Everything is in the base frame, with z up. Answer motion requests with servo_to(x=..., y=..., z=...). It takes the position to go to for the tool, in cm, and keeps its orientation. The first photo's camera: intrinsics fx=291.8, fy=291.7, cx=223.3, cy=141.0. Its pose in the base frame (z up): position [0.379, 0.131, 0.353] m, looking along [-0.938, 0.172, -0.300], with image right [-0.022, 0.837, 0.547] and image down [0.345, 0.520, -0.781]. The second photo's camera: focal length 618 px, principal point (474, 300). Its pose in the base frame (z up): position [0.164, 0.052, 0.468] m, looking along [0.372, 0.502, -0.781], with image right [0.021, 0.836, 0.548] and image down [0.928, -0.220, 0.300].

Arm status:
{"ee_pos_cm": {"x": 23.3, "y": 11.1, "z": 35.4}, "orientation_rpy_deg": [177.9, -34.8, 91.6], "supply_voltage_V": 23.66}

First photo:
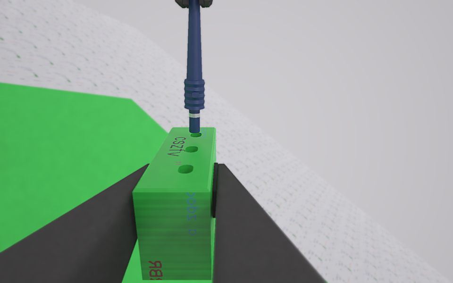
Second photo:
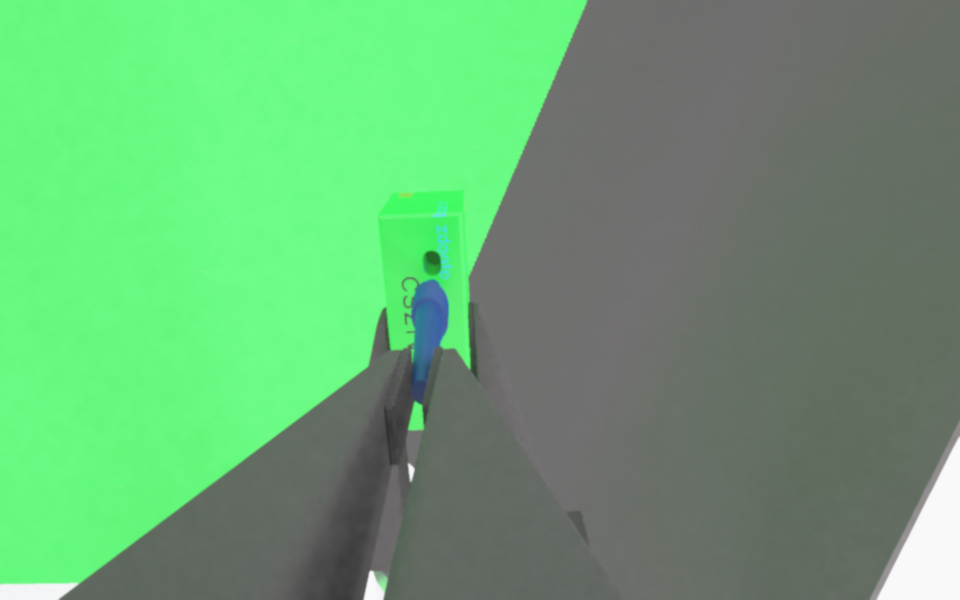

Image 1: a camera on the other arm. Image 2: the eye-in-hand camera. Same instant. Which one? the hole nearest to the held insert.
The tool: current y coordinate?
11.1
